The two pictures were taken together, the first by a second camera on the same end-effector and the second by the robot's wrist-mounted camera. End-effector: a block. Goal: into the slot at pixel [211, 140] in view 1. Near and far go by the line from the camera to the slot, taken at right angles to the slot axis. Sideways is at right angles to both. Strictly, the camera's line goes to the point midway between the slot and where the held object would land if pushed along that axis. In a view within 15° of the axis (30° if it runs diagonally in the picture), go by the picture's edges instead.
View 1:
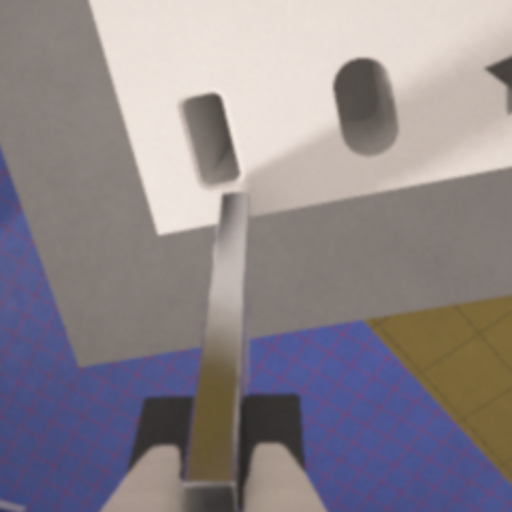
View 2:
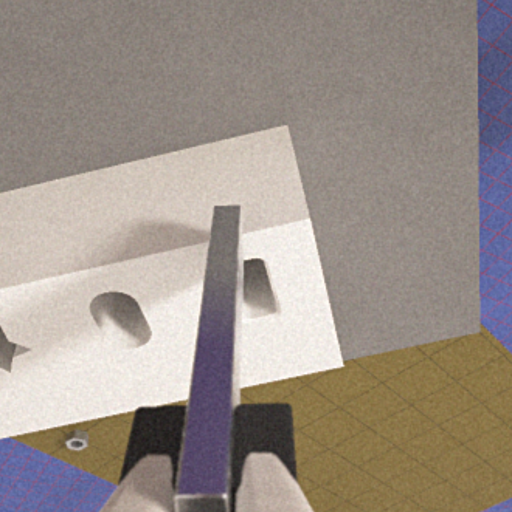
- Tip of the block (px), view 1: [237, 226]
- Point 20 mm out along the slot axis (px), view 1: [196, 161]
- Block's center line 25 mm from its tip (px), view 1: [232, 285]
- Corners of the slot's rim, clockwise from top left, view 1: [179, 99], [220, 90], [242, 180], [203, 188]
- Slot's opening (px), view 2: [253, 292]
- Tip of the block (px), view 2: [229, 238]
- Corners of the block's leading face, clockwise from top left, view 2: [213, 205], [240, 204], [243, 270], [217, 271]
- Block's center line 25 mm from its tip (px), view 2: [224, 298]
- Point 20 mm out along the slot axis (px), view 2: [259, 349]
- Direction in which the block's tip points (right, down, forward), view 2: [-0.01, -0.45, 0.89]
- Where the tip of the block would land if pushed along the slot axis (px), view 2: [228, 233]
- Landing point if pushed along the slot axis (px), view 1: [238, 223]
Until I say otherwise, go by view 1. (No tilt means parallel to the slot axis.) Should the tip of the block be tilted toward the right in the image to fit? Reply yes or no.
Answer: yes
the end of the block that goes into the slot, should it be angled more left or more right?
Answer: right
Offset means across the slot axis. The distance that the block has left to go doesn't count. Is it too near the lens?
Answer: No
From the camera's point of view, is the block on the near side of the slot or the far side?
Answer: The far side.
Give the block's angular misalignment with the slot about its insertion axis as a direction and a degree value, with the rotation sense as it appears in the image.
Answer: clockwise 11.7 deg
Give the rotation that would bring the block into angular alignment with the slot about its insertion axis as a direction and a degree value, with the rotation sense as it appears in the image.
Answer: anticlockwise 11.7 deg
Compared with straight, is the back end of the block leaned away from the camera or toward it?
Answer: Away from the camera
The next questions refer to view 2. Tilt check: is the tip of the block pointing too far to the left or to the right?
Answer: right
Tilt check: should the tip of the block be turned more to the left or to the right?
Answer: left
